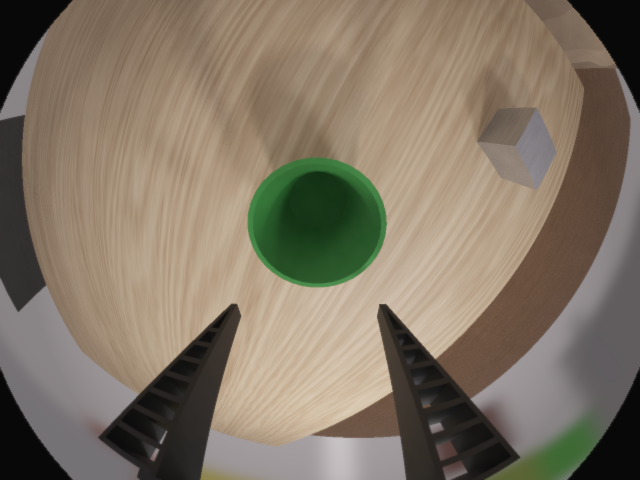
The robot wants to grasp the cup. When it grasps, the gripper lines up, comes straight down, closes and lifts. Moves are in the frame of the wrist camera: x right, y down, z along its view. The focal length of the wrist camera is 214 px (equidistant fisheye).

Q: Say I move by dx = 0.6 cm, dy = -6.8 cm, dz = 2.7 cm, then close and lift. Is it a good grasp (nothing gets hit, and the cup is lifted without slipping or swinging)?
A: Yes
